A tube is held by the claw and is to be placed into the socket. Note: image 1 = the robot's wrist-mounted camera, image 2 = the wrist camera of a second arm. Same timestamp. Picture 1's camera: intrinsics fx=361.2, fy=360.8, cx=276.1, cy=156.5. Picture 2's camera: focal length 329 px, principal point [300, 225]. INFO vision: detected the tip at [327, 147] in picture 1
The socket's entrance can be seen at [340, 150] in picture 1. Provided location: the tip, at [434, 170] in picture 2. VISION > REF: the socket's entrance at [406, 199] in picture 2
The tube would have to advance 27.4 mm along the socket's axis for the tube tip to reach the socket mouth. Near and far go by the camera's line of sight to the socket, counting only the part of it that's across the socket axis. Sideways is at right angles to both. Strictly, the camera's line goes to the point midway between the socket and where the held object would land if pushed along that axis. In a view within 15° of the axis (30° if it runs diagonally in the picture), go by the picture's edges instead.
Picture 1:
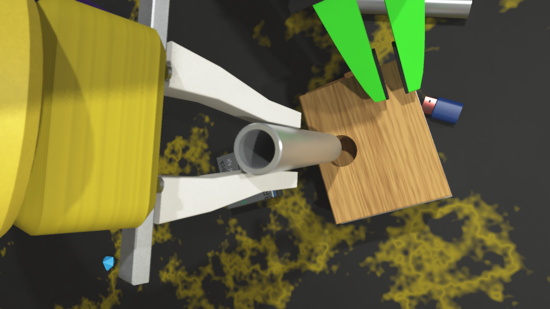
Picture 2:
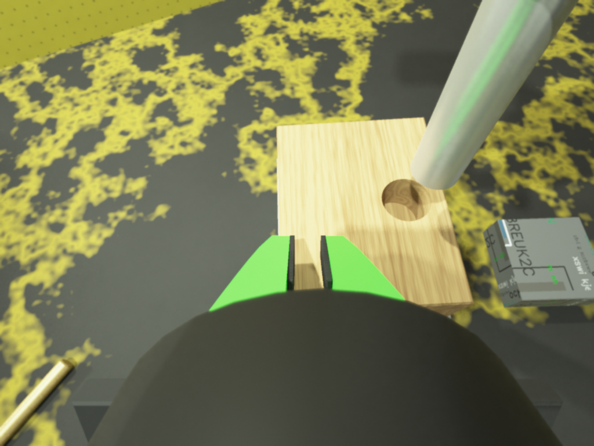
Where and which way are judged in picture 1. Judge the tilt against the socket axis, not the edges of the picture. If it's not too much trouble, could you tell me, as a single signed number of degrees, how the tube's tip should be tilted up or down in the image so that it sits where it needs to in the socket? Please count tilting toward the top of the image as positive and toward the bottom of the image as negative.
-5°
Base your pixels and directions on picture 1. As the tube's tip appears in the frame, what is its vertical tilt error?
Tip tilted up
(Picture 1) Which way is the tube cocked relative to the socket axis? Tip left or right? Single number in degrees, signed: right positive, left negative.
0
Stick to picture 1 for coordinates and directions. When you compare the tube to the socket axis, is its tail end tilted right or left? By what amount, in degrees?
0°
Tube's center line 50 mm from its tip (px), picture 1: [308, 148]
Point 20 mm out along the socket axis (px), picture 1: [336, 148]
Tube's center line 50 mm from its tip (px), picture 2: [493, 62]
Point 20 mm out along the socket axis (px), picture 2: [417, 177]
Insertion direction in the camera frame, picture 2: [0.03, 0.42, 0.90]
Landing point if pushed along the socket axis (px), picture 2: [416, 201]
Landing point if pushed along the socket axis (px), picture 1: [334, 150]
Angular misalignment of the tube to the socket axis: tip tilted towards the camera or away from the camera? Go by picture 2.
Towards
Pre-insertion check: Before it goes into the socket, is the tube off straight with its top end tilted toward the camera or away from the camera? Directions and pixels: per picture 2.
Its top end is tilted 5° away from the camera.
